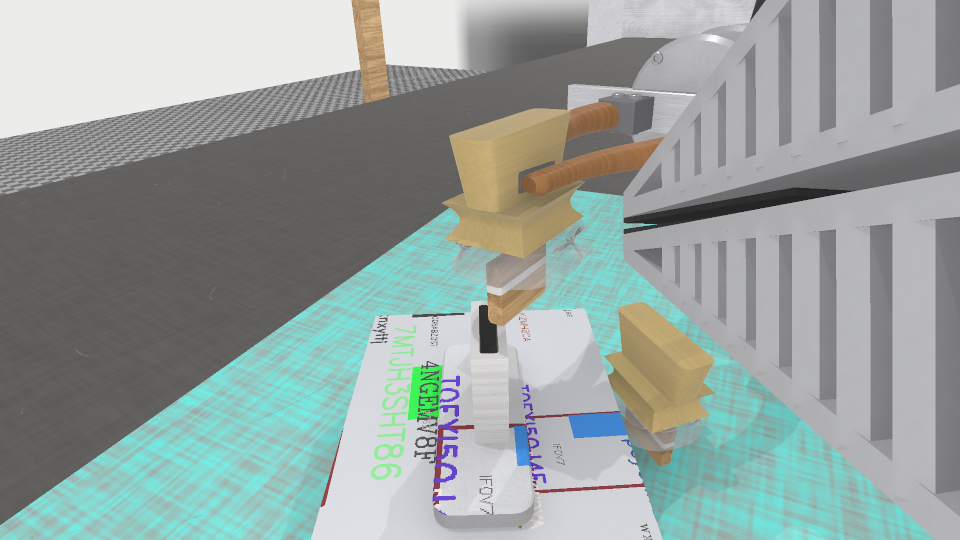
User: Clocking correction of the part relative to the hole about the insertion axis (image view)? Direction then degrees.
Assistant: CCW 36 deg
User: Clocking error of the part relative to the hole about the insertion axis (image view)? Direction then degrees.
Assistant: CW 36 deg
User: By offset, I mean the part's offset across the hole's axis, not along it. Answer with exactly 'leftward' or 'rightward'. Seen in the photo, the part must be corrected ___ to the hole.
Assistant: leftward
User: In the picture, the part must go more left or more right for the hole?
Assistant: More left
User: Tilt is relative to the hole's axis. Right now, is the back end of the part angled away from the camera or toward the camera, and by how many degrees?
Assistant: Away from the camera, 2 degrees
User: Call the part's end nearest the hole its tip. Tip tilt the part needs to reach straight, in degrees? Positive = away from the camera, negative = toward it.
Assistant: +2°
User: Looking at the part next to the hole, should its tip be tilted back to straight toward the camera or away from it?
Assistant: Its tip should be tilted back away from the camera.
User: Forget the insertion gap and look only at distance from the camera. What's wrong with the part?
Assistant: Too far from the camera.
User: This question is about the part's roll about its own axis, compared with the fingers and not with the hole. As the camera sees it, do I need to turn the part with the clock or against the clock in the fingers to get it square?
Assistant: with
